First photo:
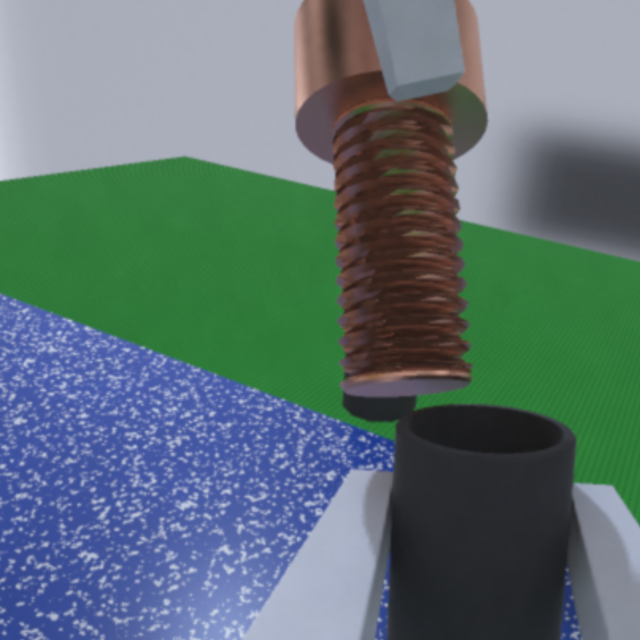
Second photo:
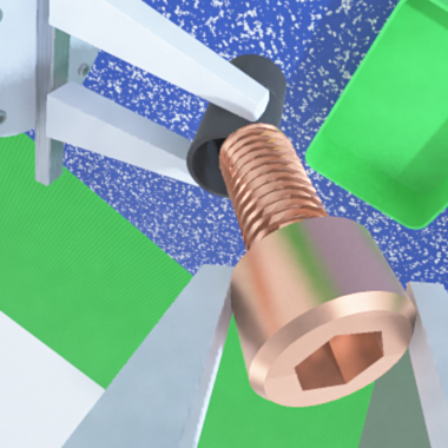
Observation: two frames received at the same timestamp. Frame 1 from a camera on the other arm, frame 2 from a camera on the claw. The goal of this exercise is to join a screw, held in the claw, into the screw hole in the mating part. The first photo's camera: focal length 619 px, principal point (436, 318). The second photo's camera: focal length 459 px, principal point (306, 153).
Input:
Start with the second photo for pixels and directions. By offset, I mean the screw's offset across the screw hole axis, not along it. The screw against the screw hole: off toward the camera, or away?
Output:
toward the camera

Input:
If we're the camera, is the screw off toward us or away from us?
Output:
toward us
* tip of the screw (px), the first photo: (407, 388)
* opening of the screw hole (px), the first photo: (485, 426)
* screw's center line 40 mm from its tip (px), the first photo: (393, 142)
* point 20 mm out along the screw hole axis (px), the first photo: (494, 283)
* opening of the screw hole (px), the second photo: (228, 168)
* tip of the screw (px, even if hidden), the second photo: (254, 152)
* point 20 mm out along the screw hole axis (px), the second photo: (214, 218)
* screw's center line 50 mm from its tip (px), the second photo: (317, 305)
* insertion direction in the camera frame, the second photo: [0.05, -0.61, 0.79]
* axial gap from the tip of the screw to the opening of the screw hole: 4 mm
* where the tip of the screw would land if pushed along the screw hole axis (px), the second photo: (256, 144)
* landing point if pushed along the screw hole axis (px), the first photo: (406, 412)
